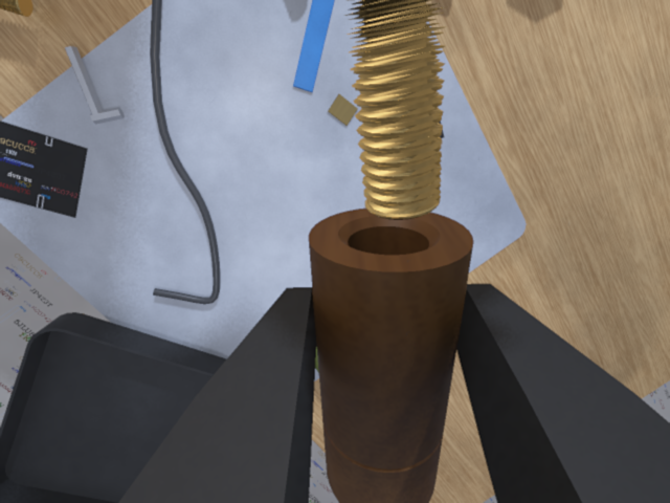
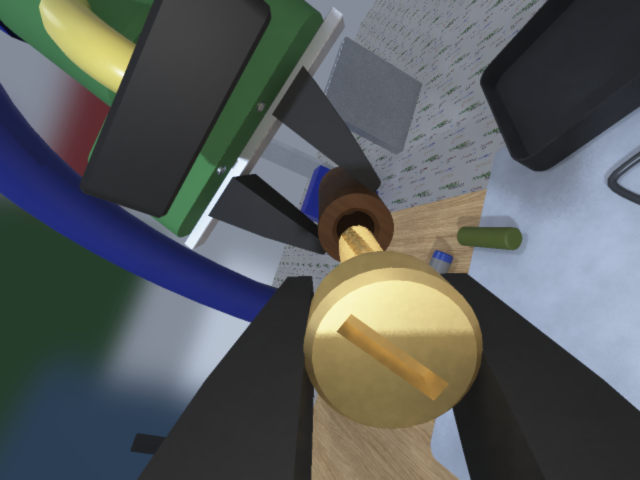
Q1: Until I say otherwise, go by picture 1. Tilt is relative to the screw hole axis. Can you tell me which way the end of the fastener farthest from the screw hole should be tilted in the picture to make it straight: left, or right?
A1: Right
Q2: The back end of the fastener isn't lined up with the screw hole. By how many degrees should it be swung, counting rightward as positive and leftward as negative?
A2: +4.9°
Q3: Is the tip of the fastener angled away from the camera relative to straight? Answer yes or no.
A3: yes
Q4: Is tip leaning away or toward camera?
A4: away
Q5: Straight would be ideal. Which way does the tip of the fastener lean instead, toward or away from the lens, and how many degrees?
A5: Away from the lens, 8.7°
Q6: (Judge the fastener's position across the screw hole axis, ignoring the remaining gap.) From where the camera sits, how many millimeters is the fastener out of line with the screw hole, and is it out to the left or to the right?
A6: 3 mm, to the right
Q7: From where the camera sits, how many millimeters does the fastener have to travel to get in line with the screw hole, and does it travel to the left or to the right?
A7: 3 mm, to the left
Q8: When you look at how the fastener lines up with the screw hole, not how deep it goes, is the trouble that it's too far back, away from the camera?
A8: Yes
